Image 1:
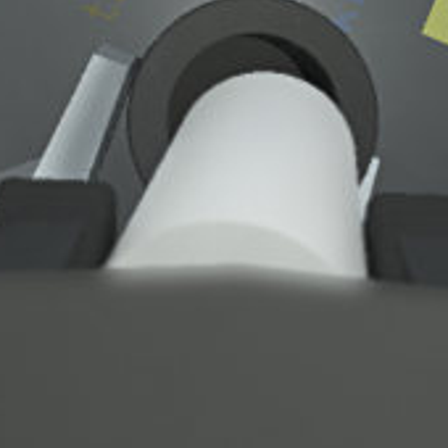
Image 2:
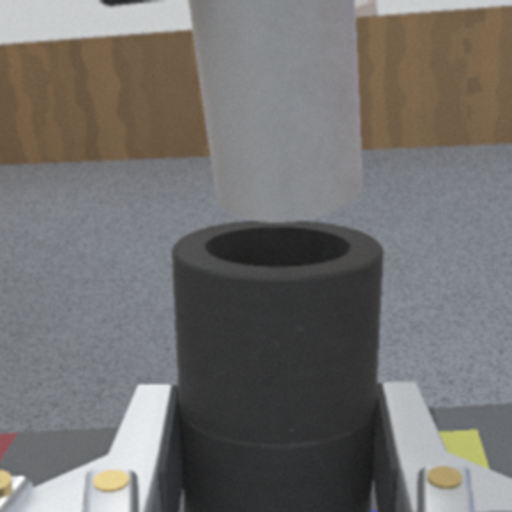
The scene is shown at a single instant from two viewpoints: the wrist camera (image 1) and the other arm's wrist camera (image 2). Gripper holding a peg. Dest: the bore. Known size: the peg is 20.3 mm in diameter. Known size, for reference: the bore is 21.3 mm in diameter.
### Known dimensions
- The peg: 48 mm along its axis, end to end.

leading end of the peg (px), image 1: (264, 160)
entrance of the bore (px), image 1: (254, 120)
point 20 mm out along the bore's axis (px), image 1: (274, 132)
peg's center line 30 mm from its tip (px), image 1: (244, 261)
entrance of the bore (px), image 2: (277, 245)
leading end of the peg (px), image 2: (289, 186)
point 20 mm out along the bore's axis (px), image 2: (277, 102)
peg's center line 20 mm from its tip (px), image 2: (275, 39)
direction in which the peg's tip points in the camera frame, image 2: [0.09, 0.77, 0.64]
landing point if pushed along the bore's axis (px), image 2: (288, 252)
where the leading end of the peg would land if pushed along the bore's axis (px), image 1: (256, 152)
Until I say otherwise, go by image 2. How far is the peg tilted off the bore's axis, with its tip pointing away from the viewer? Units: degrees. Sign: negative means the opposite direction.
13
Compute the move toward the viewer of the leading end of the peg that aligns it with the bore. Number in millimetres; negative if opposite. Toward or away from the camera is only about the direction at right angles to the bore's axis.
-3.6
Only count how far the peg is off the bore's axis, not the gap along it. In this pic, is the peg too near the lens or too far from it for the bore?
Too near
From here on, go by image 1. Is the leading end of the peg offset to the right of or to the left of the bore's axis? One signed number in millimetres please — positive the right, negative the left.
0.2
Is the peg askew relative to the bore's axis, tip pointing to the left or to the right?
right
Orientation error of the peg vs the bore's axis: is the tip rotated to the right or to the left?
right
